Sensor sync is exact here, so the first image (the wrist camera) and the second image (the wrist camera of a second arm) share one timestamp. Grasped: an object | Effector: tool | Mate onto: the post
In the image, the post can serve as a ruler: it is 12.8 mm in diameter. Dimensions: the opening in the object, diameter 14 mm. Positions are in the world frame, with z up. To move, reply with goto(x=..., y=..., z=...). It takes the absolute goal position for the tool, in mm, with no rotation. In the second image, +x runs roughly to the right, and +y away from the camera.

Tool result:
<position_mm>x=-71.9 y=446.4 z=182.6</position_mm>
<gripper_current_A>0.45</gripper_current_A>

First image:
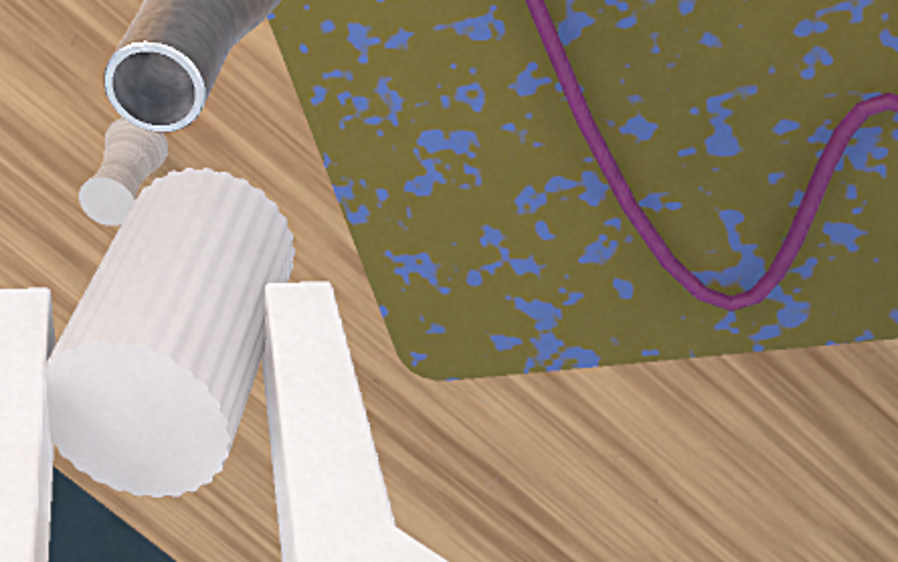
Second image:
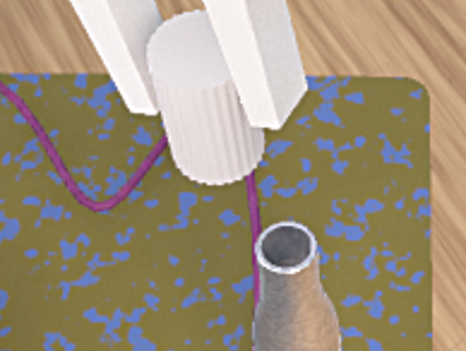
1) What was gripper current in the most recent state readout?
0.45 A

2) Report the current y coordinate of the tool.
446.4
